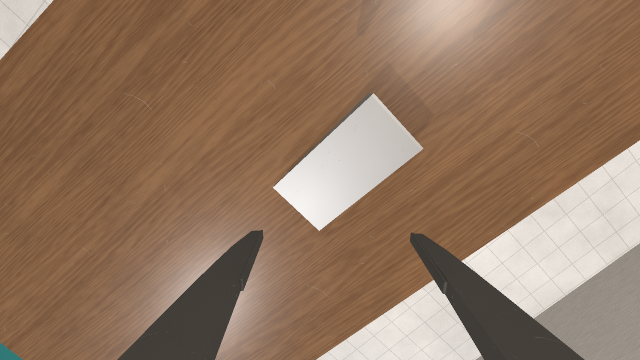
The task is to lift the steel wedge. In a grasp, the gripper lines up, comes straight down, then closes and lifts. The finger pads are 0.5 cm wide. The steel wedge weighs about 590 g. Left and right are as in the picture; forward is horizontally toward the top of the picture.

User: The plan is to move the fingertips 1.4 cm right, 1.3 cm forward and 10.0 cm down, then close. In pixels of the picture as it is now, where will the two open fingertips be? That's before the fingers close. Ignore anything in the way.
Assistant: (303, 162) and (393, 164)

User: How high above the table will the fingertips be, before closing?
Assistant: 0.9 cm

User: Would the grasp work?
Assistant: No

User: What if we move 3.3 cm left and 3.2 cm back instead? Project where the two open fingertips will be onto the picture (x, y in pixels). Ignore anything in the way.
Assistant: (200, 294) and (339, 296)

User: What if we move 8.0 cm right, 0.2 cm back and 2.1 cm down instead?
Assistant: (418, 220) and (546, 223)

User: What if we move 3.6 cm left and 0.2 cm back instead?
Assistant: (187, 237) and (334, 239)

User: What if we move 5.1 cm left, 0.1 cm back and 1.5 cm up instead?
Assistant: (136, 252) and (300, 255)
